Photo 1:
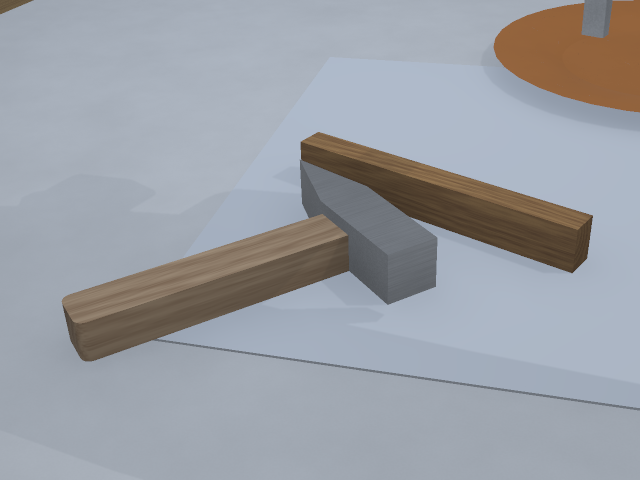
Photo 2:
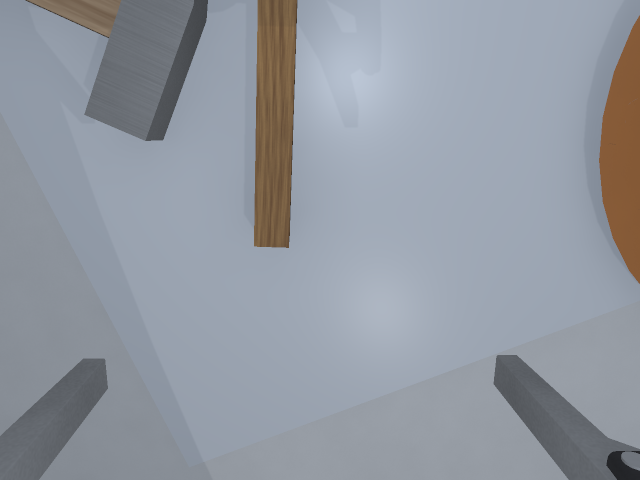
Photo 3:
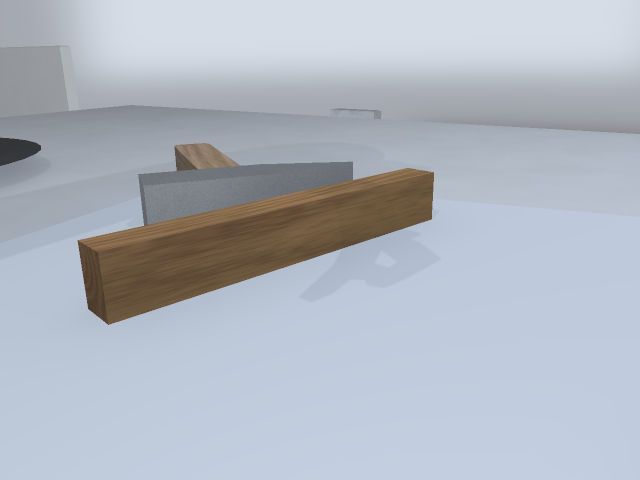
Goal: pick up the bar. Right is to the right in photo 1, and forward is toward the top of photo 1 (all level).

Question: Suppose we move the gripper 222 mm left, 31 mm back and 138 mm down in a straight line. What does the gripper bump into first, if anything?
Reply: The hammer
